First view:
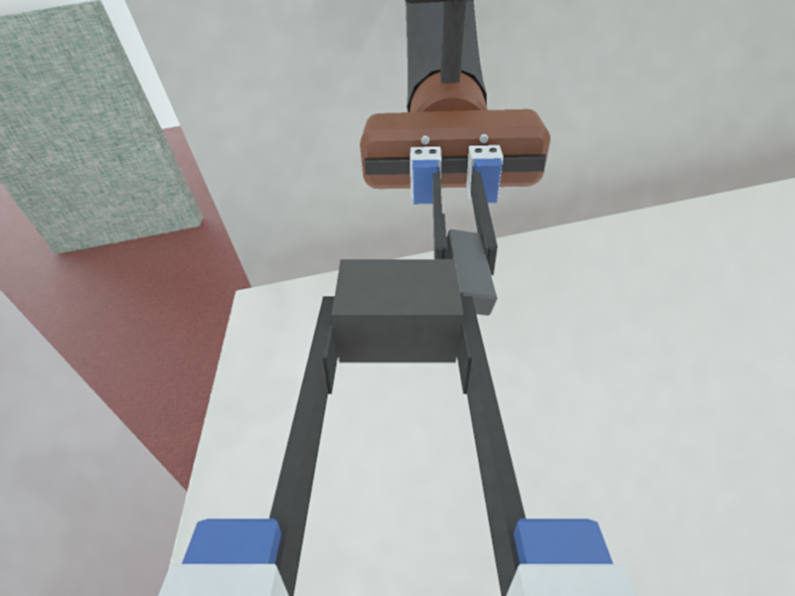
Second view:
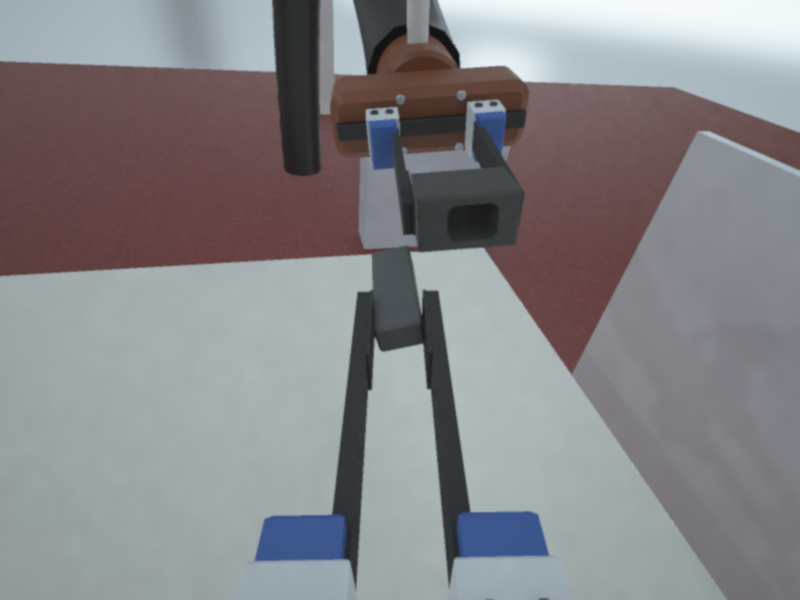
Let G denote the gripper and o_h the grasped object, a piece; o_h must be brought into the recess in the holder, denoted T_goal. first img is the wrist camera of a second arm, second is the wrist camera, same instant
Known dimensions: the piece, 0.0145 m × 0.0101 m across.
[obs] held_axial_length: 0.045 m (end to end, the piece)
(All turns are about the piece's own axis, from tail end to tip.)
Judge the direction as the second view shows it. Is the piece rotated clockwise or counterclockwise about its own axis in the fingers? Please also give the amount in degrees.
counterclockwise, 12°
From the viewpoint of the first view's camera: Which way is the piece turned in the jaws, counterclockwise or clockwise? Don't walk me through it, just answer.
clockwise
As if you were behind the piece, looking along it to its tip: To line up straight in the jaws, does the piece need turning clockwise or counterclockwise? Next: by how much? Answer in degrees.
clockwise, 12°
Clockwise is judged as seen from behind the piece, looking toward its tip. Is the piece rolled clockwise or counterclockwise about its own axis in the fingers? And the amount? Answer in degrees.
counterclockwise, 12°
